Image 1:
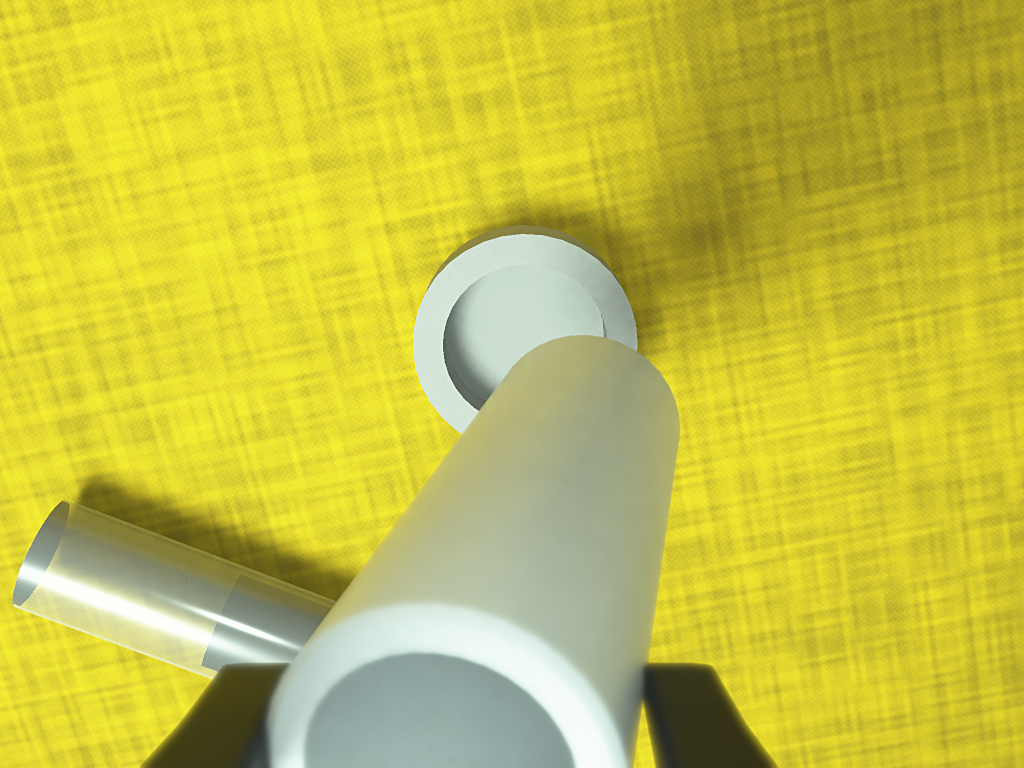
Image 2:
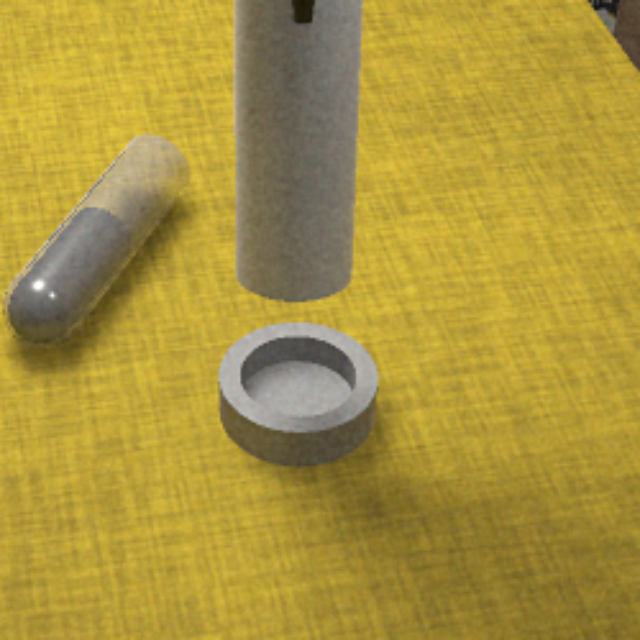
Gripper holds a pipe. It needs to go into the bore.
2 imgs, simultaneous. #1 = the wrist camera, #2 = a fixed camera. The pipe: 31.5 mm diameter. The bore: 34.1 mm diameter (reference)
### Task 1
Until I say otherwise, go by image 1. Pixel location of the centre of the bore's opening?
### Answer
(525, 346)

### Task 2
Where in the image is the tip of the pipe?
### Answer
(584, 426)

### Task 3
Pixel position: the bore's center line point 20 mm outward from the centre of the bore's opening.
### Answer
(526, 371)

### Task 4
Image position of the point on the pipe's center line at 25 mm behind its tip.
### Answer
(563, 479)

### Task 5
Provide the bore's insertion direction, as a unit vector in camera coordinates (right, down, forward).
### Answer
[0.00, -0.27, 0.96]

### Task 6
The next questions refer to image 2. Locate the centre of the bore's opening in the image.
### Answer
(298, 375)

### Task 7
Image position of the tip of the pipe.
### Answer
(293, 272)

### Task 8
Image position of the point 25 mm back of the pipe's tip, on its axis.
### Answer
(295, 188)

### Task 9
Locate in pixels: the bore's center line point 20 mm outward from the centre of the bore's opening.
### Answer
(299, 324)

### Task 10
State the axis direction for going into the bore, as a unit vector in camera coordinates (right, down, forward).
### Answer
[0.02, 0.76, 0.65]

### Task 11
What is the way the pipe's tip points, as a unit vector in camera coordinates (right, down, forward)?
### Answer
[0.02, 0.87, 0.50]

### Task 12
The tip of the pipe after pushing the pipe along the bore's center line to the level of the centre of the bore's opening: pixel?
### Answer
(290, 397)

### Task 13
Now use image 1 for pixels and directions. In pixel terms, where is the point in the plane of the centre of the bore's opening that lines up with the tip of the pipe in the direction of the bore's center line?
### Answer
(570, 357)

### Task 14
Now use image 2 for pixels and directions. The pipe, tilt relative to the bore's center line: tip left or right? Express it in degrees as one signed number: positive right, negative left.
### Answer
1

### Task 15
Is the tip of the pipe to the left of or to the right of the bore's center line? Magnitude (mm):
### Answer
2.1 mm left

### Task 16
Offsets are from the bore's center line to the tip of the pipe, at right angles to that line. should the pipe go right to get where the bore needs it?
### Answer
yes

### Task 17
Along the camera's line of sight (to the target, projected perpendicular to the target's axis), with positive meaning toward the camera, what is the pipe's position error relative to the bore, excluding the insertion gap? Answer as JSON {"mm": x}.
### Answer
{"mm": 9.5}

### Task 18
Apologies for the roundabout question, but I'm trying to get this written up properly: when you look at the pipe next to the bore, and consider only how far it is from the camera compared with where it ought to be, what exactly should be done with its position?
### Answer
Move it farther from the camera

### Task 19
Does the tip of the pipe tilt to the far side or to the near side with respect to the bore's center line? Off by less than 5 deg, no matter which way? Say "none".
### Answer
Near side
